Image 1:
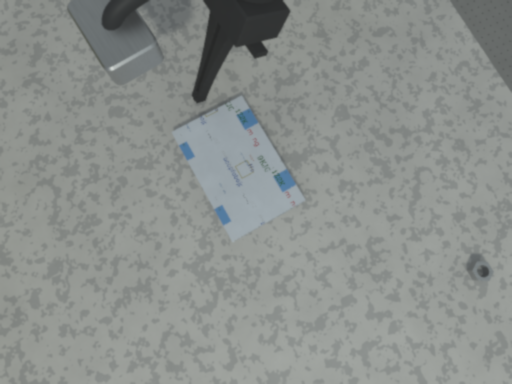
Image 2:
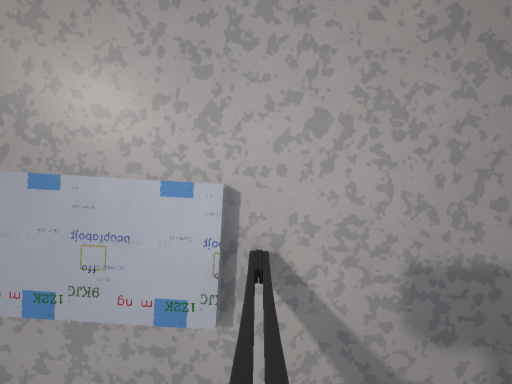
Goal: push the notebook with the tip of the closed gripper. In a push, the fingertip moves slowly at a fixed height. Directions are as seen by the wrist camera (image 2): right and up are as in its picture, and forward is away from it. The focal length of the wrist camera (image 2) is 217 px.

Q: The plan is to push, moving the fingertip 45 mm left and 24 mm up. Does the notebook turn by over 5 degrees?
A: Yes
